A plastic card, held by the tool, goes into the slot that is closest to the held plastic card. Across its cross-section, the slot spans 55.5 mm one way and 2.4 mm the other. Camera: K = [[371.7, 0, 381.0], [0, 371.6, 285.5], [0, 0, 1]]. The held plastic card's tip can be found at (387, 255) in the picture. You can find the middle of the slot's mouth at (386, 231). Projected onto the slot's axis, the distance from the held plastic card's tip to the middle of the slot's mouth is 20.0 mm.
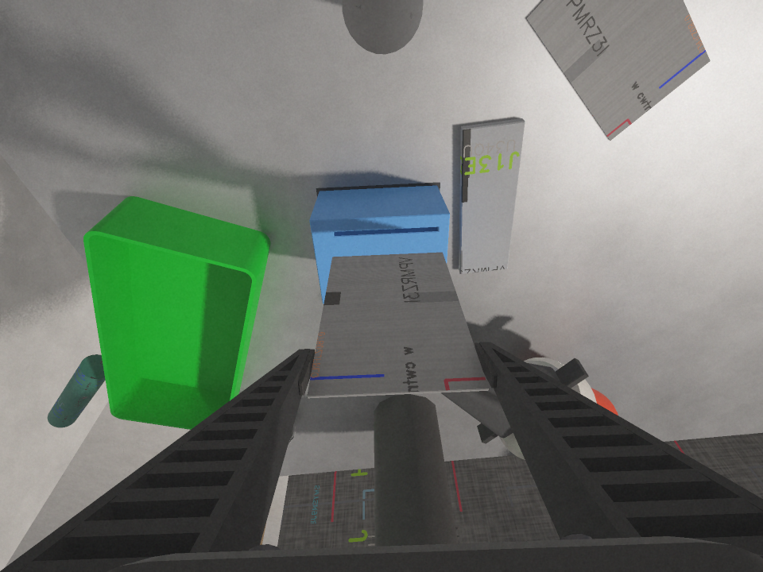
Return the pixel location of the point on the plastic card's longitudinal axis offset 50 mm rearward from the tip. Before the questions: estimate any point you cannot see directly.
(392, 318)
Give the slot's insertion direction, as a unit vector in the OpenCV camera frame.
[-0.02, -0.55, 0.84]
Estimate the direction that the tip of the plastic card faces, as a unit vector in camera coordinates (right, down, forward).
[-0.02, -0.55, 0.84]
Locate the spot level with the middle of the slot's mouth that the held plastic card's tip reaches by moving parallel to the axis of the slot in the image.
(386, 237)
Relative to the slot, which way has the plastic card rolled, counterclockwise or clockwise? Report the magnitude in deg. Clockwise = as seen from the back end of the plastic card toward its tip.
0°
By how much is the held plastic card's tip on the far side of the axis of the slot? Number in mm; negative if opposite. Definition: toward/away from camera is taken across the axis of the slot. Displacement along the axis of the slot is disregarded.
3.2
